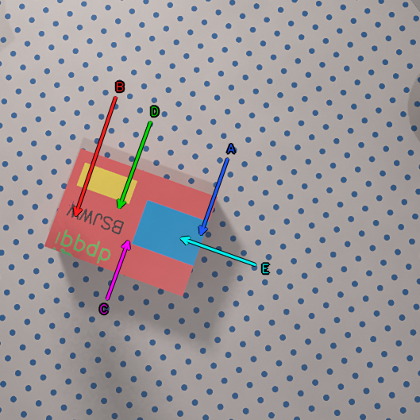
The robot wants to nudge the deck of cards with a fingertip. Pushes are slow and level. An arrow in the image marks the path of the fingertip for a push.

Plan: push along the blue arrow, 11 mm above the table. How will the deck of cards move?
It slides, and turns clockwise by about 30° (seen from above).

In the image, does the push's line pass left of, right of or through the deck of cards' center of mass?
Right of it

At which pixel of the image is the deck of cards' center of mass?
(133, 221)

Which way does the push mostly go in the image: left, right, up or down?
down

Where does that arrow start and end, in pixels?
From (227, 159) to (201, 233)
